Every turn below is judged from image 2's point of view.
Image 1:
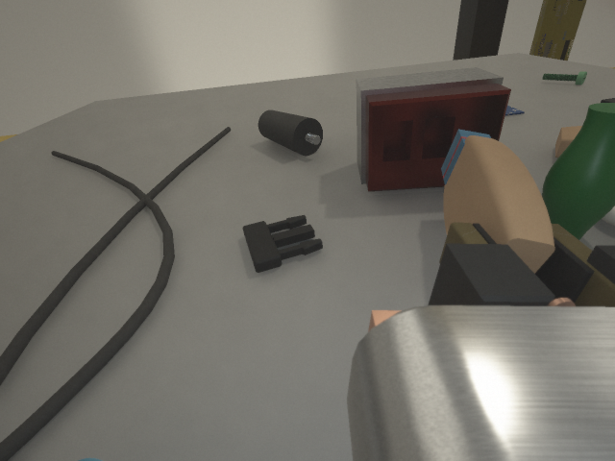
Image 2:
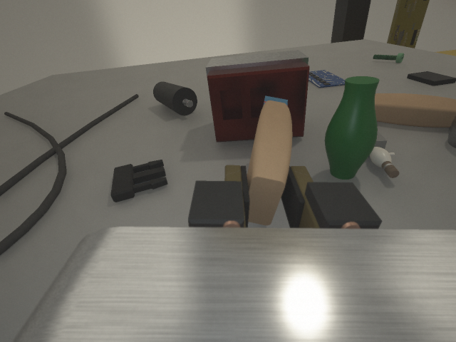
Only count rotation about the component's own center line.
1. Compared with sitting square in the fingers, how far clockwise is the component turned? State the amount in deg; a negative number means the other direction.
5
